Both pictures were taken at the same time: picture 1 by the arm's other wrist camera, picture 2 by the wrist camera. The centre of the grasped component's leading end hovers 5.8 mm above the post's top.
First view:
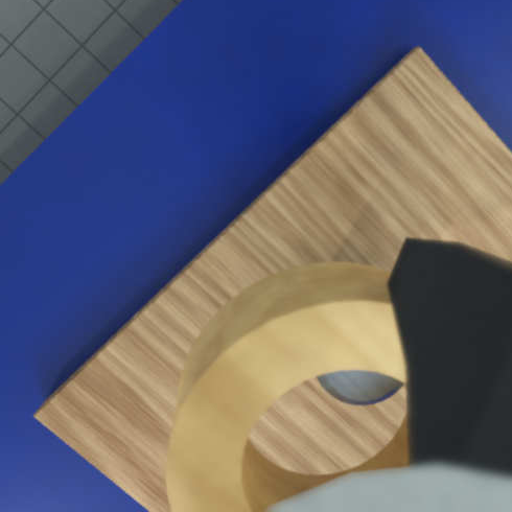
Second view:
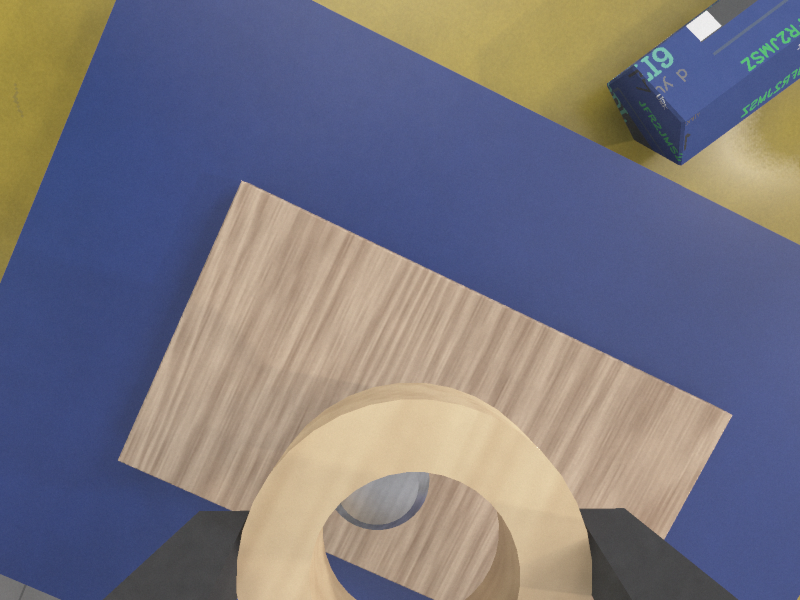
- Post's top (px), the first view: (364, 364)
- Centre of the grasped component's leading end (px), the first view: (326, 399)
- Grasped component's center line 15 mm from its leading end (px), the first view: (342, 455)
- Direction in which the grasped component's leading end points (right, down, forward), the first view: [-0.17, -0.23, 0.96]
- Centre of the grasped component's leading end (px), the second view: (411, 530)
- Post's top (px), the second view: (377, 485)
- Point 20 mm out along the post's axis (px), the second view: (374, 544)
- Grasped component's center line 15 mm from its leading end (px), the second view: (414, 571)
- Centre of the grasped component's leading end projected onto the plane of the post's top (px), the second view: (410, 514)
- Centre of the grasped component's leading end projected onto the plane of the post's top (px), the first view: (325, 383)
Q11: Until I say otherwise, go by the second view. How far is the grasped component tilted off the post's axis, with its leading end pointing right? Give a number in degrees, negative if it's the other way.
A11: 0
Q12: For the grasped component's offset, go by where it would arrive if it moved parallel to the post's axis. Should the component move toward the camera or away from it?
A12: toward
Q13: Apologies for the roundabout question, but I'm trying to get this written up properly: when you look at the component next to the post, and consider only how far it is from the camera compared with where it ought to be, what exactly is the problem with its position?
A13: It's too far from the camera
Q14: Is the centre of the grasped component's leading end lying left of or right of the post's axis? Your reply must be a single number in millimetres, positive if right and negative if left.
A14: 5.6
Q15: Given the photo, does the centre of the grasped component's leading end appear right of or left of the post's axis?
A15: Right
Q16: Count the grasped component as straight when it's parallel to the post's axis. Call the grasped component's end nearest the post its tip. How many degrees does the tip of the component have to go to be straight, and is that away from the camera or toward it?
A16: 6°, toward the camera
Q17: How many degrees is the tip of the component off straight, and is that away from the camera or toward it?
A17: 6°, away from the camera
